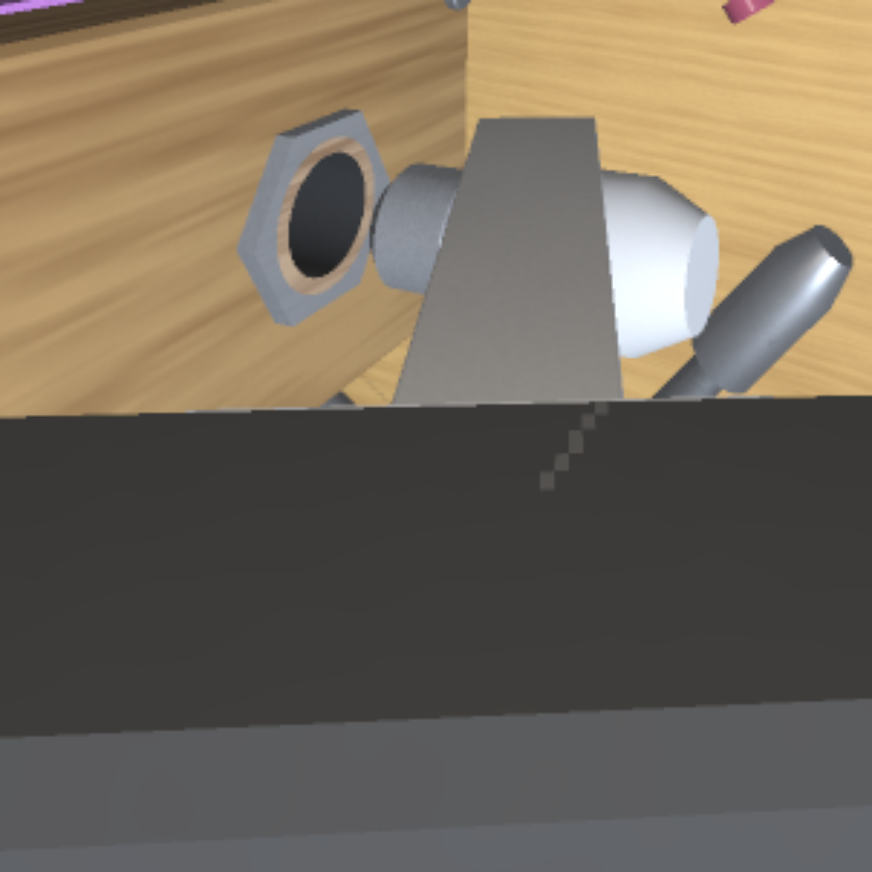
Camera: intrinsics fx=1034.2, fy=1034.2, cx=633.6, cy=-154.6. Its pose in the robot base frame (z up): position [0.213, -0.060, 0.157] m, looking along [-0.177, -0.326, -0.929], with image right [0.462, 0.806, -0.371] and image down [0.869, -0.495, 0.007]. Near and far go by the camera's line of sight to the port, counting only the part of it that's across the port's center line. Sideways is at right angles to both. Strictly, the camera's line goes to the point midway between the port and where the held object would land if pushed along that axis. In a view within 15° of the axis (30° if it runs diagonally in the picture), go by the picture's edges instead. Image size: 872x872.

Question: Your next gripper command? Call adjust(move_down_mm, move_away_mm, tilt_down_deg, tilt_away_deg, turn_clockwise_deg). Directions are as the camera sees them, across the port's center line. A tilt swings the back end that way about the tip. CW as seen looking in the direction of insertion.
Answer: adjust(0.4, -1.0, 0, 0, 0)
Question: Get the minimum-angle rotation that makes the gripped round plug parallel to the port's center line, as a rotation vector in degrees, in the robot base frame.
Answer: [0, 0, 0]
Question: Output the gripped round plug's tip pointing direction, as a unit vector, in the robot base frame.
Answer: [-0.50, -0.86, 0.01]
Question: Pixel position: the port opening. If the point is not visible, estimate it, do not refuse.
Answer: [328, 214]
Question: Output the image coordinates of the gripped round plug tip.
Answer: [394, 222]
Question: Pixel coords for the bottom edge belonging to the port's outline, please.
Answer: [312, 277]
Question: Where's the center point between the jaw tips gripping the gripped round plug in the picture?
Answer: [536, 229]
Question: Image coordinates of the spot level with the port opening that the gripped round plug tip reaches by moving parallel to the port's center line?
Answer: [334, 211]
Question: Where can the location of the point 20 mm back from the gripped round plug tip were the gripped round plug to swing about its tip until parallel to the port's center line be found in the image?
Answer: [528, 245]
